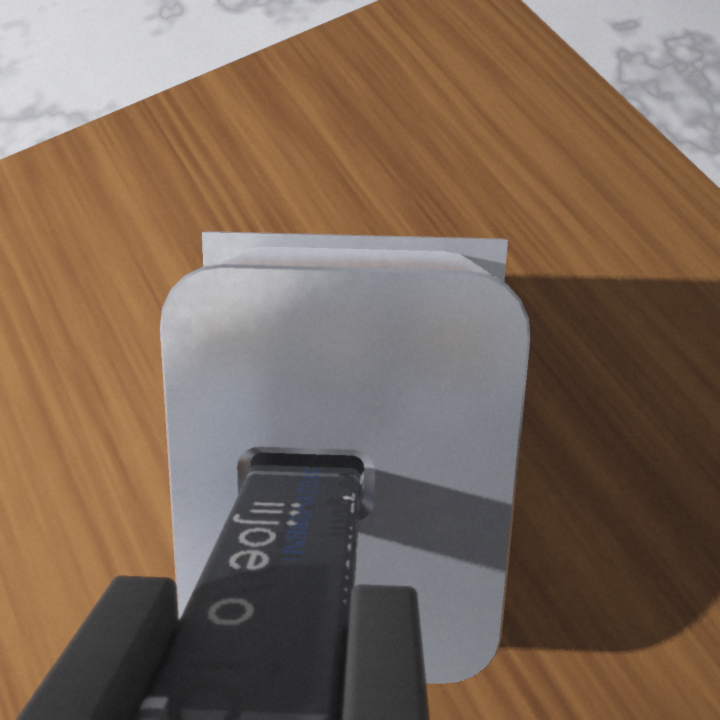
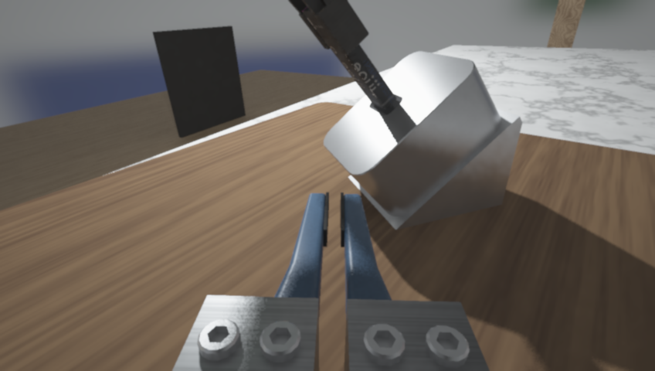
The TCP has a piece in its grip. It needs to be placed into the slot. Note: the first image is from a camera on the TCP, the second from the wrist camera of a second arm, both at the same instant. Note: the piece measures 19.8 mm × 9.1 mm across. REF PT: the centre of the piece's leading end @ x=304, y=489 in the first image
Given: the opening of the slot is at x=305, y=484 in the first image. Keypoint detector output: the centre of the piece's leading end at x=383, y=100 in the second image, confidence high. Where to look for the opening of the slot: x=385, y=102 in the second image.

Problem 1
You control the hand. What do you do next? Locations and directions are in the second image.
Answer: It's lined up and straight, so slide it straight in.
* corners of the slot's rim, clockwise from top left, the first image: x=247, y=456, x=364, y=460, x=363, y=512, x=249, y=508
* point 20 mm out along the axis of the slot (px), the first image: x=290, y=544
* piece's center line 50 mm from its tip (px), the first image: x=247, y=718
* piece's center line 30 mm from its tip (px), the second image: x=353, y=59
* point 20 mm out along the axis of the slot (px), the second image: x=366, y=76
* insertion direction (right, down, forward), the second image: [0.61, 0.58, 0.54]
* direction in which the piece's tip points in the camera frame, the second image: [0.61, 0.58, 0.54]
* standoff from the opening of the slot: 1.9 mm
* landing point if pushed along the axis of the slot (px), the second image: x=385, y=102
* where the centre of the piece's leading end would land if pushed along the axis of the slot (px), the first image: x=305, y=484
